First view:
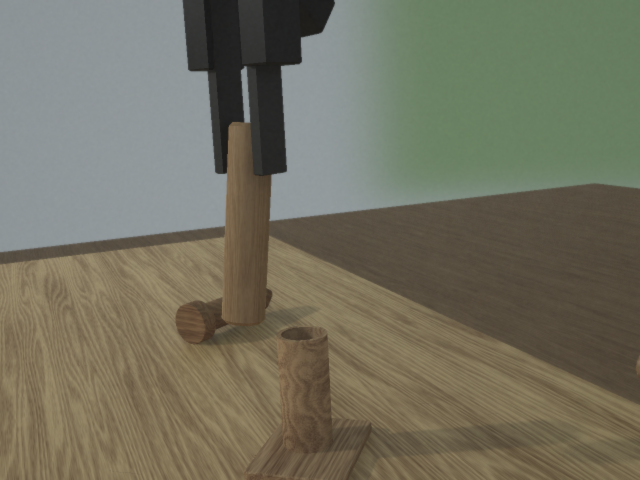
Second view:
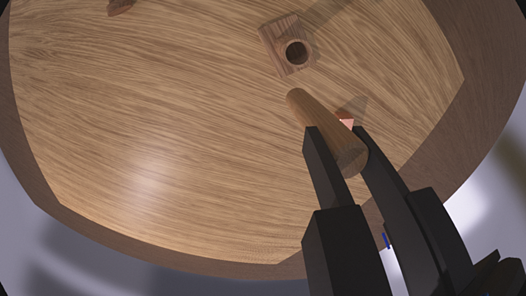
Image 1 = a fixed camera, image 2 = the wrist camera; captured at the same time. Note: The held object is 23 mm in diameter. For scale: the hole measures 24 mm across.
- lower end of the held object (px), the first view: [243, 321]
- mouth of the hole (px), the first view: [301, 333]
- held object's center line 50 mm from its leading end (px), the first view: [247, 228]
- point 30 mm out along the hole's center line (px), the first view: [299, 282]
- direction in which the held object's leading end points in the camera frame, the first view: [-0.05, 0.99, 0.14]
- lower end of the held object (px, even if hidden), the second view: [296, 98]
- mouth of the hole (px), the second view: [297, 53]
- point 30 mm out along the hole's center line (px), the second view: [306, 59]
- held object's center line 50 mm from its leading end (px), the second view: [314, 119]
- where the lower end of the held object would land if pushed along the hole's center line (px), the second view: [292, 92]
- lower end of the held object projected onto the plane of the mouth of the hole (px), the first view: [245, 353]
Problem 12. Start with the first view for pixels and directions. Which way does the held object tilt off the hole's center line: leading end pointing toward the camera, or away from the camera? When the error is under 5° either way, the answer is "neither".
neither
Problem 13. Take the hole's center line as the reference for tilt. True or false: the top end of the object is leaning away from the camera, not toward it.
True
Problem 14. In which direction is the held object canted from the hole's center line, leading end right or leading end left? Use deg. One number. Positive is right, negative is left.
-6
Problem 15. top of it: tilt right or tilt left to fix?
left
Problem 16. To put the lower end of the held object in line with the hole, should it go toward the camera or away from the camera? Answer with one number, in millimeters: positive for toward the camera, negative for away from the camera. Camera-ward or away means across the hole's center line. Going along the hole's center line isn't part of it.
-26.5
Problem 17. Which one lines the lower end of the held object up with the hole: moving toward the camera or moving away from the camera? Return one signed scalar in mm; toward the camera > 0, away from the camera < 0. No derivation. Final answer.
-26.5
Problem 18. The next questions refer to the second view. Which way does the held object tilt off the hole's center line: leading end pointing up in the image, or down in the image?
down
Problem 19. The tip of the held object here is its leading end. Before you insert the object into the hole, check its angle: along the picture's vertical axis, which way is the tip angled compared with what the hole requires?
Down
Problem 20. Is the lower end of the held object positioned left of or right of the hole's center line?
left
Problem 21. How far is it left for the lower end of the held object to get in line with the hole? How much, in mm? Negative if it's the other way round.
-2.2
